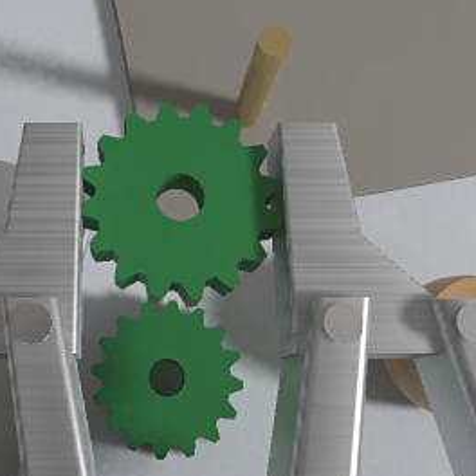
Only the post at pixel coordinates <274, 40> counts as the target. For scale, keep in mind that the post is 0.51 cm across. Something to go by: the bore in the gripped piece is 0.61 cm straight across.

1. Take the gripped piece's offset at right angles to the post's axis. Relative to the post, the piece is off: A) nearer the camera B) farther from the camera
A
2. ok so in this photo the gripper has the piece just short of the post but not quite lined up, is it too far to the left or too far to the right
too far to the left
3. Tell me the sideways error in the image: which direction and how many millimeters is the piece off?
Left, 5.6 mm
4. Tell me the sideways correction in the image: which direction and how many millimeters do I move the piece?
Right, 5.6 mm
